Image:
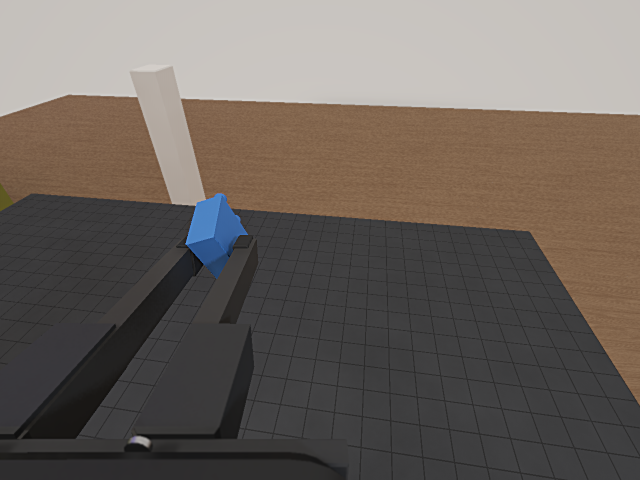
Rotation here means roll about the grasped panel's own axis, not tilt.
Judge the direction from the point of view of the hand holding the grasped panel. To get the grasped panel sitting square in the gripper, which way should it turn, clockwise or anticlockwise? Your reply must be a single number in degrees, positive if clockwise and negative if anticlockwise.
+17.1

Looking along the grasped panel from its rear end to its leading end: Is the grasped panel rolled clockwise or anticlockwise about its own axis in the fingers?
Anticlockwise
